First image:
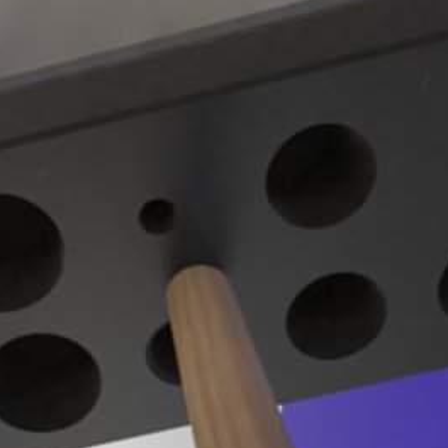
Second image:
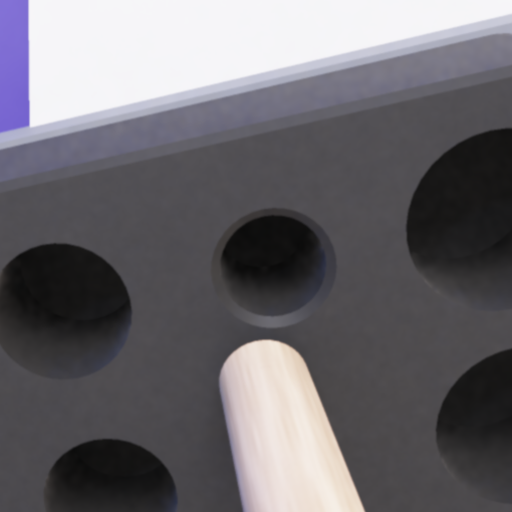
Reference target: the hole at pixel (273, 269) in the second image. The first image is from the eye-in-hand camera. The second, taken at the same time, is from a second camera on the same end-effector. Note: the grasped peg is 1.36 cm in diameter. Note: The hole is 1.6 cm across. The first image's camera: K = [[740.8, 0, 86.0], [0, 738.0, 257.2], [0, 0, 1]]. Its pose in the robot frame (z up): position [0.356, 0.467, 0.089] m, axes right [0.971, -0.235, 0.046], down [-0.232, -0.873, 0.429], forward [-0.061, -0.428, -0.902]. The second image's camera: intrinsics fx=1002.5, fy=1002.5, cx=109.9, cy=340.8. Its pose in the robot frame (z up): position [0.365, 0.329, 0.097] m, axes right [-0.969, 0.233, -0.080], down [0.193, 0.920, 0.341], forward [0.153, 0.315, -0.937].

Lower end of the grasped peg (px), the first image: [199, 295]
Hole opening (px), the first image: [187, 351]
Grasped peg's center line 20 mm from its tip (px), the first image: [212, 343]
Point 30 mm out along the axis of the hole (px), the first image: [214, 438]
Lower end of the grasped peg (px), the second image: [263, 381]
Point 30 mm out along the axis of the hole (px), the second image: [291, 336]
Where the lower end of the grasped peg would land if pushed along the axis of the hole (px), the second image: [261, 370]
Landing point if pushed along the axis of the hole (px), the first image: [195, 285]
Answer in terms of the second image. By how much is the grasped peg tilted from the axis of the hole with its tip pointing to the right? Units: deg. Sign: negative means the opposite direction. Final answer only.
-3
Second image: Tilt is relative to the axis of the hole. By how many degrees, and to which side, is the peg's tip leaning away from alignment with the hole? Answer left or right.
3 degrees, left
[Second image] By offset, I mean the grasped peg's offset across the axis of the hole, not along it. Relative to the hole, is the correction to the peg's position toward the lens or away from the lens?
Toward the lens
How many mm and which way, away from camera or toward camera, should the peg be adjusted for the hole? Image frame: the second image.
15.8 mm toward the camera.
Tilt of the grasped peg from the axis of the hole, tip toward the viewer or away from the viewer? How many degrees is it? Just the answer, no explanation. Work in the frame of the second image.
4° toward
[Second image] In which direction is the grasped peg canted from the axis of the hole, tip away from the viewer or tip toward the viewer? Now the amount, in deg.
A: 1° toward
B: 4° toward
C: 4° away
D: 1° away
B
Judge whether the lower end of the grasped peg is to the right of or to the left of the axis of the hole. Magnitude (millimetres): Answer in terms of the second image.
4.8 mm left
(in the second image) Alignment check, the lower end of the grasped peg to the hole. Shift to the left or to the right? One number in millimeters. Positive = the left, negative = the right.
-4.8
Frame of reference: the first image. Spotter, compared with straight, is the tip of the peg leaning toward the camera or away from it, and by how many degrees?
Away from the camera, 4°
